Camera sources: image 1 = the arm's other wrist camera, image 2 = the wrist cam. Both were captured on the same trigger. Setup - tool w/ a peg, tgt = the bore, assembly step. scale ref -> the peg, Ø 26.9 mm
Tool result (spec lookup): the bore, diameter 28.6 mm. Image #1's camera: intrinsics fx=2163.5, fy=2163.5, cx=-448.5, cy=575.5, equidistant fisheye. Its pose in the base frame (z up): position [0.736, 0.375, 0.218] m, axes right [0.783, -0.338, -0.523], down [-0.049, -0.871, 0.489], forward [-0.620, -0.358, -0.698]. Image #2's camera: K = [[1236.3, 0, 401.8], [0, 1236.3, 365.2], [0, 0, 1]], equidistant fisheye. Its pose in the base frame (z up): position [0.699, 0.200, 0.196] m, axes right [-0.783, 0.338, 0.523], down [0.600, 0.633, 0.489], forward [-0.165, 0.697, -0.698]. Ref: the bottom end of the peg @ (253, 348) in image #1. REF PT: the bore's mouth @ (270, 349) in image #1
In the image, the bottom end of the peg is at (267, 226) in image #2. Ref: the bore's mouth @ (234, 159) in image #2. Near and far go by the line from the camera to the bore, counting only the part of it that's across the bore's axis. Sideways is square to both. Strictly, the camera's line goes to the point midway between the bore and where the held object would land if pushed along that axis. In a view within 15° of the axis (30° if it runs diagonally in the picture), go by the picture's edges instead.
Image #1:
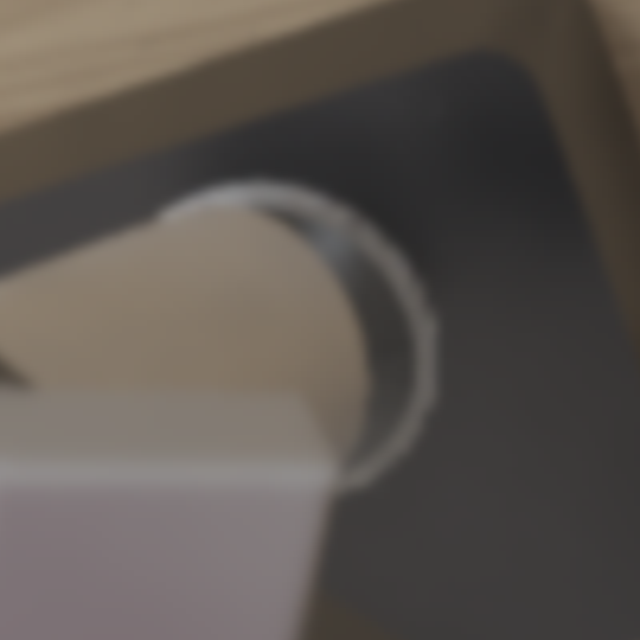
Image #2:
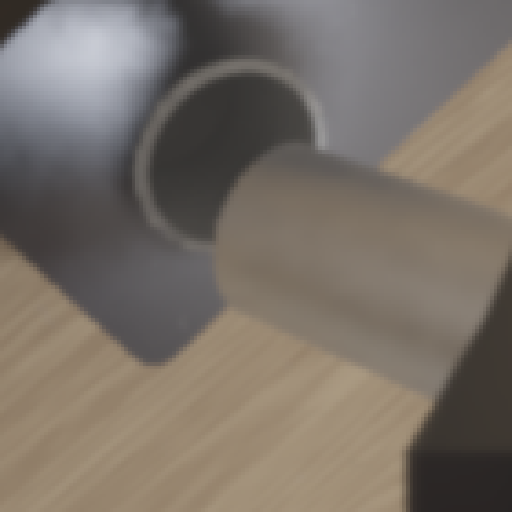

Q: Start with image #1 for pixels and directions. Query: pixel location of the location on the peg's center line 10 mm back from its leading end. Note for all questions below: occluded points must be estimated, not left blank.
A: (185, 380)
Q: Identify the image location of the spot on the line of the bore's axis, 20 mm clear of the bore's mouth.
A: (211, 443)
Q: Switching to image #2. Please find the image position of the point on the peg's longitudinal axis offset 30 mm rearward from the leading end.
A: (431, 291)
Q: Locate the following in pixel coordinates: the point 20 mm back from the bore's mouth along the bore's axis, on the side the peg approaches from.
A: (294, 210)
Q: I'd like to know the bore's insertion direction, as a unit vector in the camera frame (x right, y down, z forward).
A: [-0.52, -0.49, 0.70]
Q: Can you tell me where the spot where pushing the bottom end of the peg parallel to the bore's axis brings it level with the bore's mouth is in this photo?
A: (233, 195)
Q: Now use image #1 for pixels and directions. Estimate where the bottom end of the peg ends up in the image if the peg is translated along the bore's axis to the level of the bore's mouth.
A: (287, 295)
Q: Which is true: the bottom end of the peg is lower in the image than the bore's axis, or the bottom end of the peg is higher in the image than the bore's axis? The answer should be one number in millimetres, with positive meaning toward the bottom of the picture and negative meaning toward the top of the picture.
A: -6.0
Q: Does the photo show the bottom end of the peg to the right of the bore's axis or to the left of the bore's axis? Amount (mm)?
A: right, 0.6 mm
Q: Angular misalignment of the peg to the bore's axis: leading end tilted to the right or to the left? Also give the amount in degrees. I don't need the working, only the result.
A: right, 21 deg
